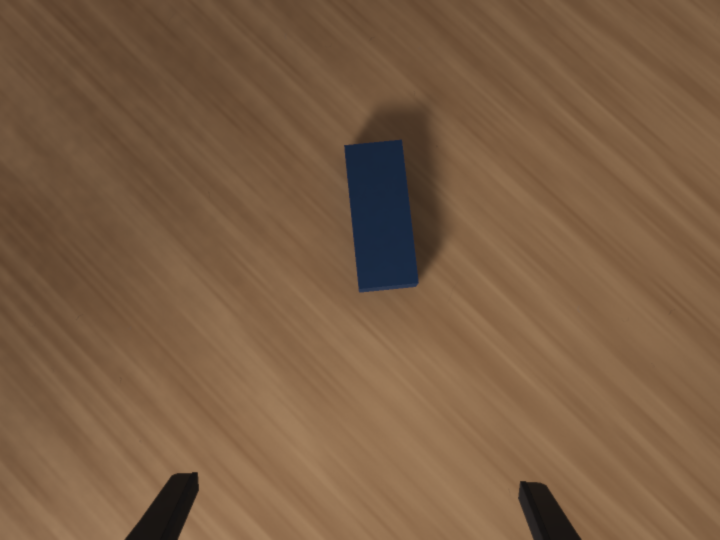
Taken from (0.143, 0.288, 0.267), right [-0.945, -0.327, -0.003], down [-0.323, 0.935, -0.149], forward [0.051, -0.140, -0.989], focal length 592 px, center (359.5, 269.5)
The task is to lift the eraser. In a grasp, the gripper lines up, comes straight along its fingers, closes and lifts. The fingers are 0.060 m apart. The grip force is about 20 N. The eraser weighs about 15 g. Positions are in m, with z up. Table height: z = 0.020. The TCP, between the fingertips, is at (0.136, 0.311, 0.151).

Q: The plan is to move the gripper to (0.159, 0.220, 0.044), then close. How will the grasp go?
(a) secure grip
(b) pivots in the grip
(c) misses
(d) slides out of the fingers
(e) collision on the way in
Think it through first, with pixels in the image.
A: Open fingertips: (302, 175) and (456, 179)
Their height above the table: 0.024 m
Way in: clear.
Between the pads: nothing. They close 0.011 m short of it.
Answer: c
